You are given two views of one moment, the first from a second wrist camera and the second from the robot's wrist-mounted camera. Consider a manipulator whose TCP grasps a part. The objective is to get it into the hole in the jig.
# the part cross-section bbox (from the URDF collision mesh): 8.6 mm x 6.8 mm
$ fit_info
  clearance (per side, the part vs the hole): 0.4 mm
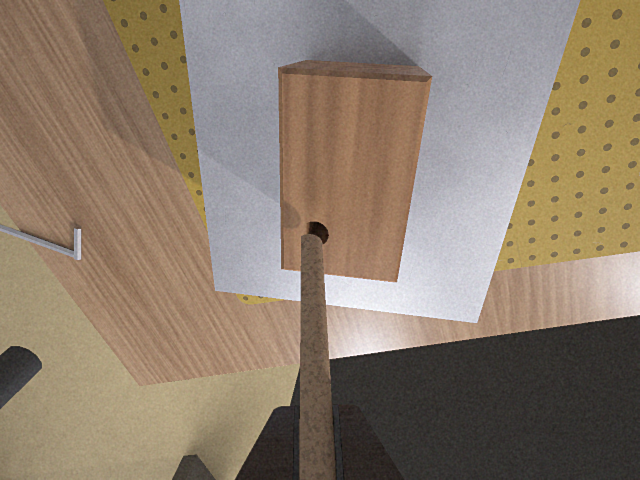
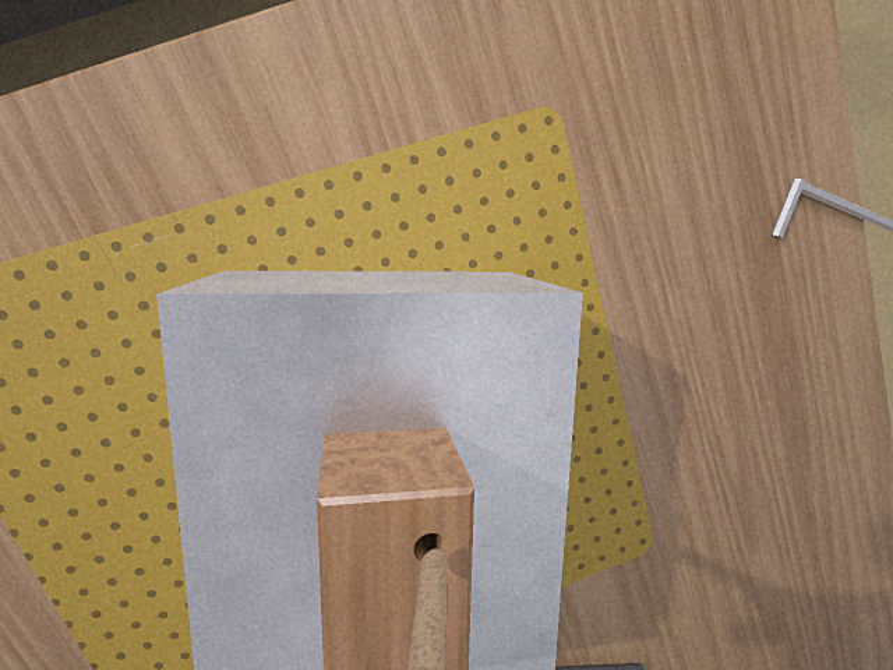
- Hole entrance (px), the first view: (314, 234)
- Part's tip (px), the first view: (308, 244)
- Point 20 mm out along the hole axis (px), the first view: (303, 265)
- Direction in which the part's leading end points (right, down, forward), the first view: [-0.04, -0.66, 0.75]
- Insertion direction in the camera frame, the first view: [0.14, -0.48, 0.87]
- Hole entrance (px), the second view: (430, 548)
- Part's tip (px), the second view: (437, 565)
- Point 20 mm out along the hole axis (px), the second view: (443, 599)
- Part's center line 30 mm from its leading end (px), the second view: (434, 631)
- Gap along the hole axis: 0.75 cm
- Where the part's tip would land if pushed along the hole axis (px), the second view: (433, 548)
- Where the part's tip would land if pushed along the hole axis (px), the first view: (312, 233)
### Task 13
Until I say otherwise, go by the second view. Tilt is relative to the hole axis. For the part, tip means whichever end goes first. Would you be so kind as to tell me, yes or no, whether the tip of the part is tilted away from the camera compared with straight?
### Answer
Yes
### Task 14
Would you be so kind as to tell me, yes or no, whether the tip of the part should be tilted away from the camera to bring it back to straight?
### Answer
No
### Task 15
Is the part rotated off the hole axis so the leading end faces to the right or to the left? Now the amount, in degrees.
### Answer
Right, 7.7°
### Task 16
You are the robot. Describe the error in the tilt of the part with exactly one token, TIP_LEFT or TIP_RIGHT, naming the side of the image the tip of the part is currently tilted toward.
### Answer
TIP_RIGHT
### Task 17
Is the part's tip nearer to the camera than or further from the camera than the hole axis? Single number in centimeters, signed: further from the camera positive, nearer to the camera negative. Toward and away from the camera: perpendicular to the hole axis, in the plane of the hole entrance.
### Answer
0.02
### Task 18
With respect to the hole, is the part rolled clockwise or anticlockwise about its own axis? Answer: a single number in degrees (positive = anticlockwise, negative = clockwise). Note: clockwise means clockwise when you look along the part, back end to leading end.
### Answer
0.0
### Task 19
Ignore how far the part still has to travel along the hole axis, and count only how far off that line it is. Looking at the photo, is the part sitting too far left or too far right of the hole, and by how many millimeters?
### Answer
Too far right, 0.7 mm
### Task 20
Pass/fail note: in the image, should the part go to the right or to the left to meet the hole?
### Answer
To the left
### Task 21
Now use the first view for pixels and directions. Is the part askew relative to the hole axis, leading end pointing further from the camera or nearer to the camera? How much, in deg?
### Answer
Nearer, 8.9°
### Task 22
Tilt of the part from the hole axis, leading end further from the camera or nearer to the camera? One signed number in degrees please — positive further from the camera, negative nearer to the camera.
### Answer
-8.9
